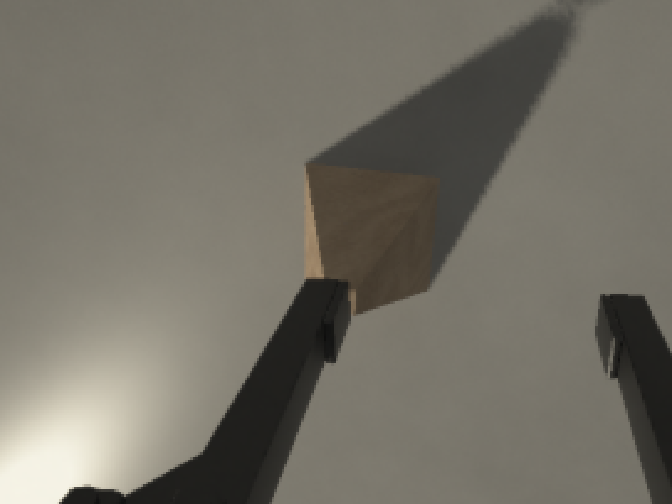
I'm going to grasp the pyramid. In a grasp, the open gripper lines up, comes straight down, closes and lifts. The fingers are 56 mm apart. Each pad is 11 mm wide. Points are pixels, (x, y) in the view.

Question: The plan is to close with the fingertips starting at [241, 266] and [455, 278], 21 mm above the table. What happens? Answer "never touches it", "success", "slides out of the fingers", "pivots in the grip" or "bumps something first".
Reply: success
